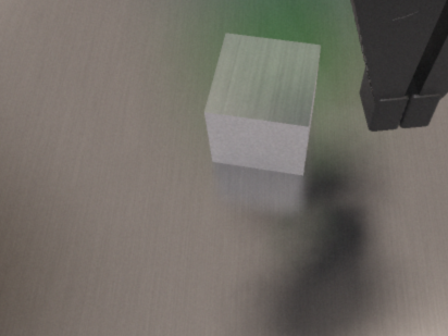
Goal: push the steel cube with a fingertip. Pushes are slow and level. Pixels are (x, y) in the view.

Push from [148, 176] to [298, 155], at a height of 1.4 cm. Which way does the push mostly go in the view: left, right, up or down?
right

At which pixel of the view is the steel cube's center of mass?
[265, 105]

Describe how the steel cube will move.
It slides, and turns counterclockwise by about 15° (seen from above).
